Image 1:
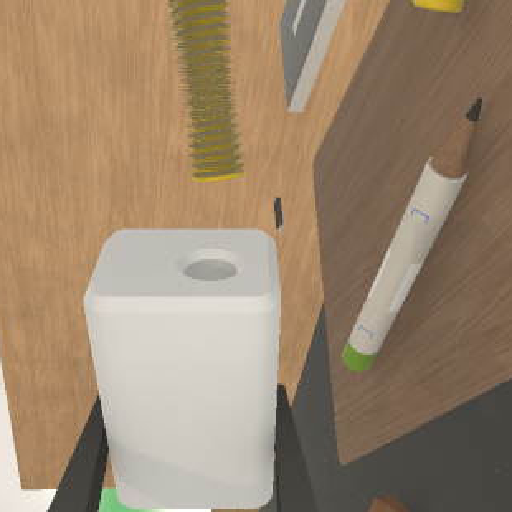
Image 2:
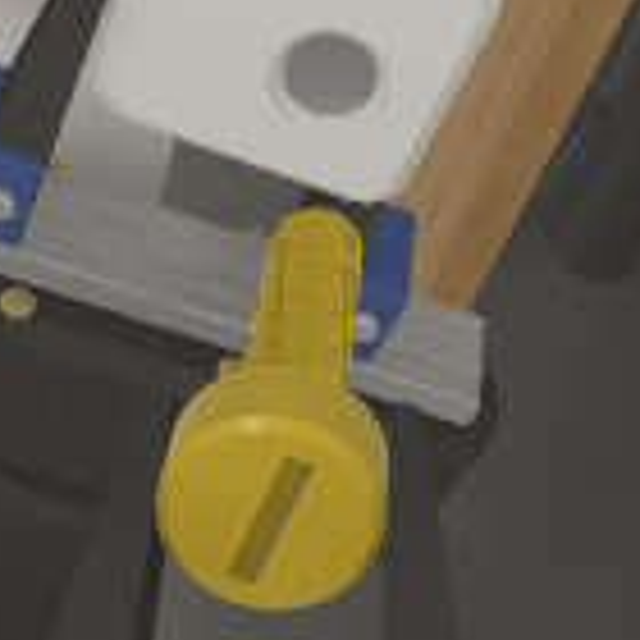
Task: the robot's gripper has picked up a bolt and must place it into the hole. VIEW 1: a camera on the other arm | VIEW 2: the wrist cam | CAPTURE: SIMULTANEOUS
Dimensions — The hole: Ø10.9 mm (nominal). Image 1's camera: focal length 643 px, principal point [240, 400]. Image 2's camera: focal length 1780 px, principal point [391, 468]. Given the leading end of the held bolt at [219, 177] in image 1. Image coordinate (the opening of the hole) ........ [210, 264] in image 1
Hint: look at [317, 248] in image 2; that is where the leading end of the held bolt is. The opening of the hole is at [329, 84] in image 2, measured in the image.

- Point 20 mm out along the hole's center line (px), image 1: [207, 165]
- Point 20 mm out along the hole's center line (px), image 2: [320, 192]
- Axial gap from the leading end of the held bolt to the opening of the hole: 20.3 mm
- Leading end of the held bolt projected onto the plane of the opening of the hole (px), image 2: [326, 138]
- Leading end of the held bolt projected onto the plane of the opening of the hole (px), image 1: [221, 280]

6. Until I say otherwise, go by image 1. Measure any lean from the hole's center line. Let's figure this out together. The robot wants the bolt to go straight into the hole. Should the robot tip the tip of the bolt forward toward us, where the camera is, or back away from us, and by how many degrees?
Back away from us, 13.2 degrees.

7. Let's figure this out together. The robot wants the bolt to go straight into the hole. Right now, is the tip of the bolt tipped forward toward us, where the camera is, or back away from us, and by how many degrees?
Forward toward us, 13.2 degrees.

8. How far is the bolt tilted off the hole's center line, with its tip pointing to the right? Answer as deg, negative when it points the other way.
5.8

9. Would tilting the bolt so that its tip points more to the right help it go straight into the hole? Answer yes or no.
no

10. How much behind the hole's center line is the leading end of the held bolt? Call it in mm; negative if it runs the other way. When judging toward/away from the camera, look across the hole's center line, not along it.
-7.0

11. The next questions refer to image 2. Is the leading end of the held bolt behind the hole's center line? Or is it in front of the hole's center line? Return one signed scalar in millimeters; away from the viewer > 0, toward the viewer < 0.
7.3

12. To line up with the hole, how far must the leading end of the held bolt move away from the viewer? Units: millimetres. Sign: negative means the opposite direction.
-7.3
